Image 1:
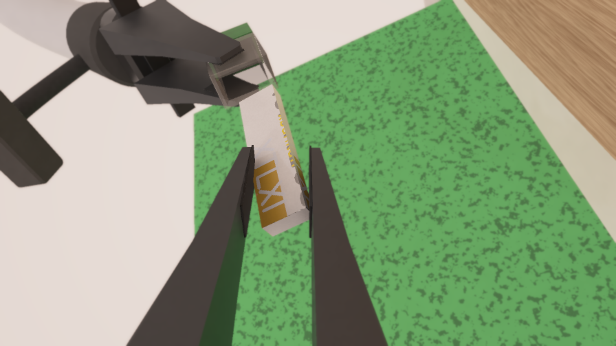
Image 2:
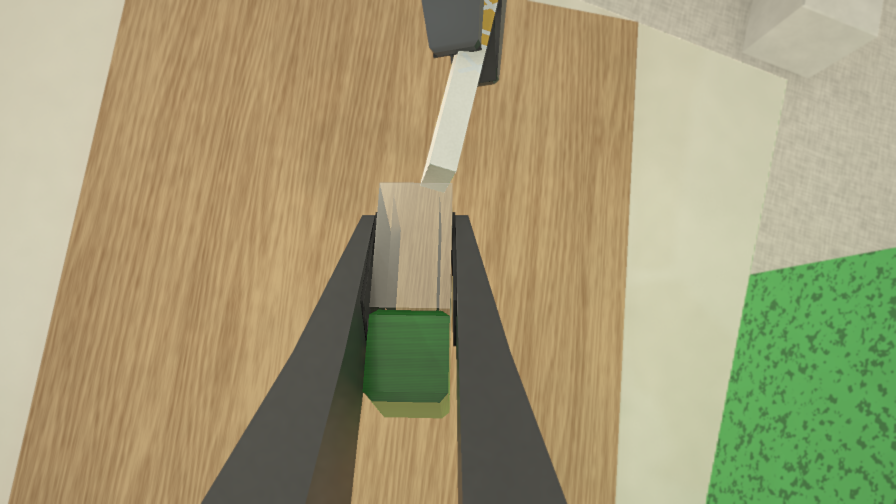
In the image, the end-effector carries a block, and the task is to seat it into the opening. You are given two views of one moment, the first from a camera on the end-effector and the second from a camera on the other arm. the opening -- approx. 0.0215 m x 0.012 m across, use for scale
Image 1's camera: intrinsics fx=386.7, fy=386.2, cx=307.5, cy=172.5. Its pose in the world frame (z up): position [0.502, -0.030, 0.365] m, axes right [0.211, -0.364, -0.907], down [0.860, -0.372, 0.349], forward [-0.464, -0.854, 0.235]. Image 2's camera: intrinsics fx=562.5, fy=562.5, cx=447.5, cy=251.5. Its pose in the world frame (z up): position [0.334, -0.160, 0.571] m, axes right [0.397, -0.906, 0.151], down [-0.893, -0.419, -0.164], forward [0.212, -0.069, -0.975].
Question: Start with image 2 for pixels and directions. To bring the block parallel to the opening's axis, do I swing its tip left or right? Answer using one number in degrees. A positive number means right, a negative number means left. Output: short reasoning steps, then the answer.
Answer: Tip at (437, 179)
30 mm back along its center line: (459, 91)
If it were straight, that would be at (440, 96)
The difference has a component of 18.9 px right
At about 3.24 px/mm, that's 18.9 / 3.24 = 5.8 mm
Its back end leans asin(5.8 / 30) = 11° that way, so its tip points left
=> 11
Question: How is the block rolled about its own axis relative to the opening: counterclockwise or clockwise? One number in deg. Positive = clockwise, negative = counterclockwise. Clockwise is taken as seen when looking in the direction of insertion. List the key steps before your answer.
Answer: Across its tip, its midline runs from (424, 175) to (450, 183)
Matched to the opening, that would run from (424, 176) to (450, 181)
So it's rolled about 13° counterclockwise
=> -13
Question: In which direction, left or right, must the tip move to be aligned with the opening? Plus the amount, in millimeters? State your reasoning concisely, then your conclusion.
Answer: Tip at (437, 179), opening at (419, 208)
Gap along the axis ≈ 11.4 mm
Pushed straight in, it lands at (436, 213)
Its miss has a component of 17.0 px right
Scale that way ≈ 3.58 px/mm
Offset = 17.0 / 3.58 = 4.7 mm
=> 4.7 mm left
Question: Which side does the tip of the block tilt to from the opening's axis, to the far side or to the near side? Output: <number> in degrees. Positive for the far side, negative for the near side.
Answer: 8
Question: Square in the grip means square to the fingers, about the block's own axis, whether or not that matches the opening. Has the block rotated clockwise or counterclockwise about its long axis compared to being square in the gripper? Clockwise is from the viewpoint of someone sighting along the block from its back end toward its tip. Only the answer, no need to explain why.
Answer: counterclockwise
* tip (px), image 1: (259, 98)
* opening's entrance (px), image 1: (245, 82)
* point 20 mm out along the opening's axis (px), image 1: (253, 100)
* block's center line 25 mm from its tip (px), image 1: (268, 136)
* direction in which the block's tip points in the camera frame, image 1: [-0.23, -0.75, 0.62]
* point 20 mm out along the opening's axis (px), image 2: (422, 148)
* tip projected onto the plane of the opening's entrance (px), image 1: (255, 88)
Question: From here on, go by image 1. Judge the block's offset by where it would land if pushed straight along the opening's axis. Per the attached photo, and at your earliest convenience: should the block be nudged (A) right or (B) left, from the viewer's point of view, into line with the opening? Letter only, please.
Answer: B
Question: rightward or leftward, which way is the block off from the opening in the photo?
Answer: rightward
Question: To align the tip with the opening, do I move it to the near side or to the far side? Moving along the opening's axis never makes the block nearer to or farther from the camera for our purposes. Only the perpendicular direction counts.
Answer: near side
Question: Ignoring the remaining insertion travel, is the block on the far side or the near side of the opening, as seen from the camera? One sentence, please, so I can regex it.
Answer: It is on the far side.
